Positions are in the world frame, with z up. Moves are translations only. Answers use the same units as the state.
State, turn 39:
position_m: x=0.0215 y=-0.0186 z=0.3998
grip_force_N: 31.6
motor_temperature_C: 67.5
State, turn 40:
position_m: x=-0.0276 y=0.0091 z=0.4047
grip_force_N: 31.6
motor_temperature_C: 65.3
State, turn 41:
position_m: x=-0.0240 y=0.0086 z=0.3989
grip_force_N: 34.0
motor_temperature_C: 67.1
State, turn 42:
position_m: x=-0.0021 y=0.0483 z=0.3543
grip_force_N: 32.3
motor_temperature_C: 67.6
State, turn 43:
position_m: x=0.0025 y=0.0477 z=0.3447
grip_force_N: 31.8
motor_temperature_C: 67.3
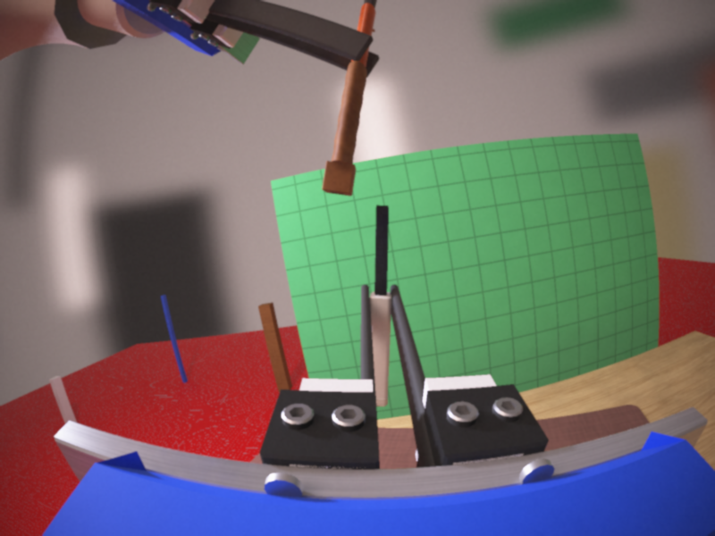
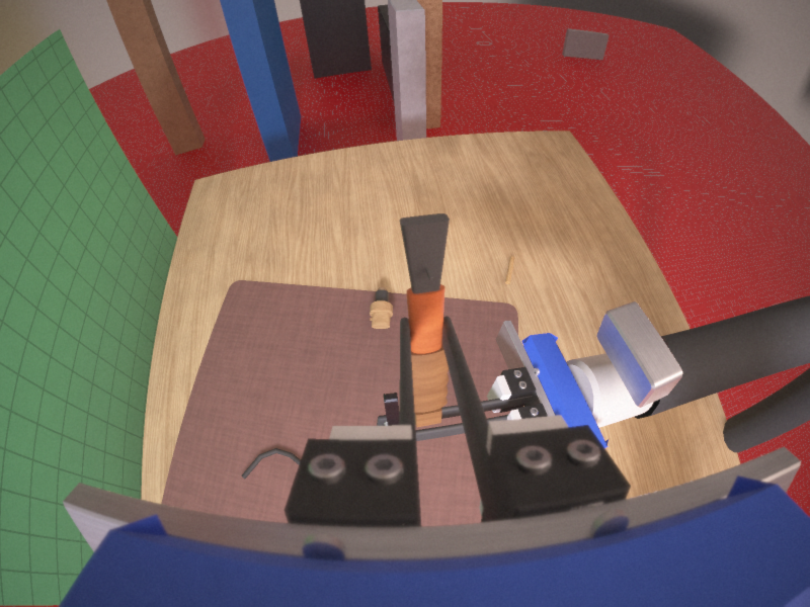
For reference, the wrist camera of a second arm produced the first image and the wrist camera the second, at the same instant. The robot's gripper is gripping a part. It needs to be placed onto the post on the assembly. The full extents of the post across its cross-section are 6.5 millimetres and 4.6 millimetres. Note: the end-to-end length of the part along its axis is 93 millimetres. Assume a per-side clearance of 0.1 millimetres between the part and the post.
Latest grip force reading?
31.8 N

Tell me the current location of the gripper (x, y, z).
x=0.0025 y=0.0477 z=0.3447
